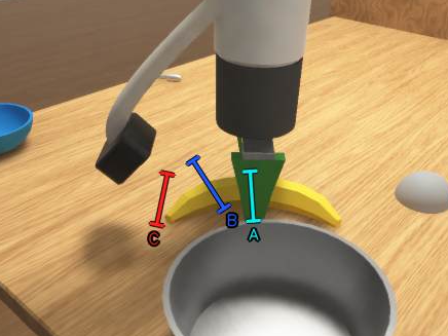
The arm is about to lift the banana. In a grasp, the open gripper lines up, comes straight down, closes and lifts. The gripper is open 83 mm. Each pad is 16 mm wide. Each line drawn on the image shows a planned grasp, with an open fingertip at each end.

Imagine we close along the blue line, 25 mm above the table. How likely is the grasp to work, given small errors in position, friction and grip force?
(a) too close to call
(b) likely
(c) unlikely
c
